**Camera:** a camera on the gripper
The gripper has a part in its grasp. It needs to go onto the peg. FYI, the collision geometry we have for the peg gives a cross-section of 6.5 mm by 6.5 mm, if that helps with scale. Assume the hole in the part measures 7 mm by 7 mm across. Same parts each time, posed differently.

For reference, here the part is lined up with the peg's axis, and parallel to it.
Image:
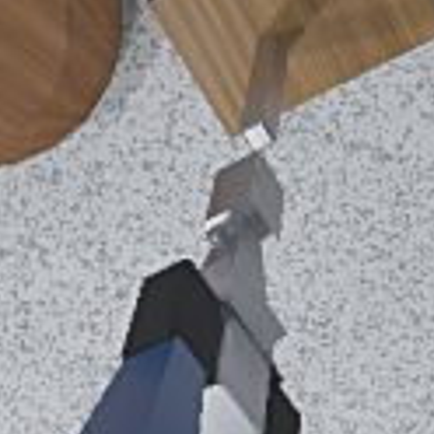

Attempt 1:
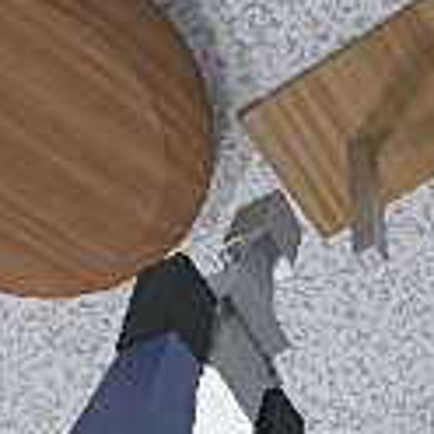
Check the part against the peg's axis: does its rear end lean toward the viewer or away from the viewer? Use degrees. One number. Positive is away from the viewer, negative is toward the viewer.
-7
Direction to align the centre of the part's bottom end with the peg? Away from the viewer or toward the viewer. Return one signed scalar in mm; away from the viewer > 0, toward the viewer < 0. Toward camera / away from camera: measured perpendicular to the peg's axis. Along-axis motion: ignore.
12
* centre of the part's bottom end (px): (270, 220)
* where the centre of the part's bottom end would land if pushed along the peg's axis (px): (271, 208)
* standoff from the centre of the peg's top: 6 mm
